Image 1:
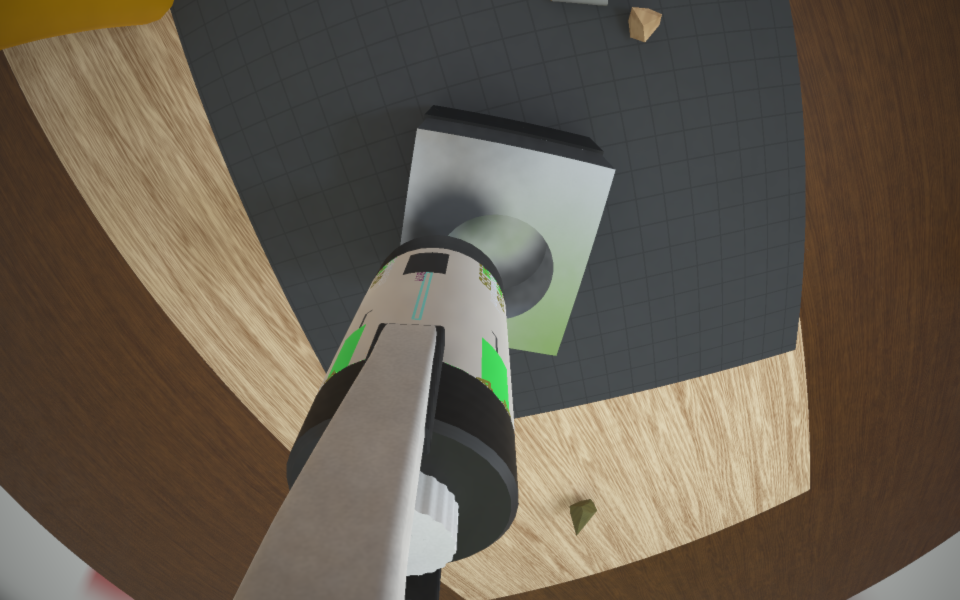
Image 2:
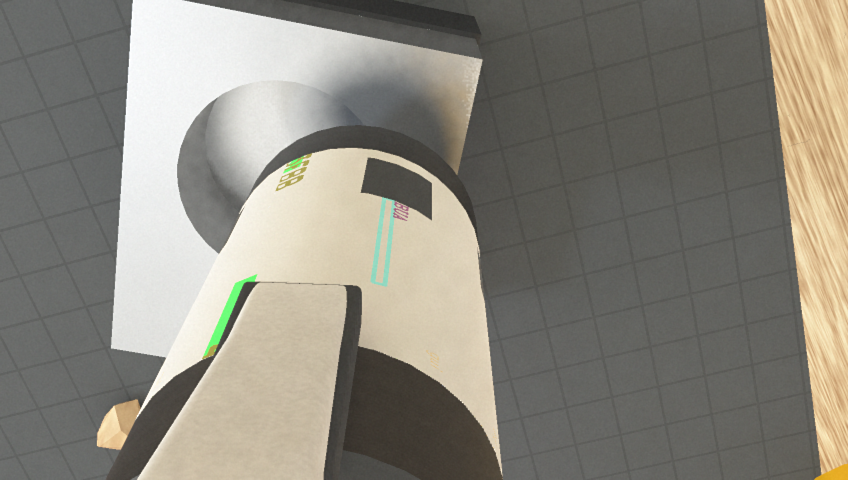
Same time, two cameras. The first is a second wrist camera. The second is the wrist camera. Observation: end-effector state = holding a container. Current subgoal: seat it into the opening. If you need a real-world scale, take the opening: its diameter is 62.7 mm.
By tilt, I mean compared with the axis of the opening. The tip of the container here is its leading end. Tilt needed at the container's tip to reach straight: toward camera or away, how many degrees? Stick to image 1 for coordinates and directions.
Toward, 4°
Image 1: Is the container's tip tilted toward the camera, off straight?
No.
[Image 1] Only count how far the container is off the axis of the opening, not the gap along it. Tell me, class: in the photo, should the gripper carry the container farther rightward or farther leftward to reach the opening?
It should carry it farther rightward.
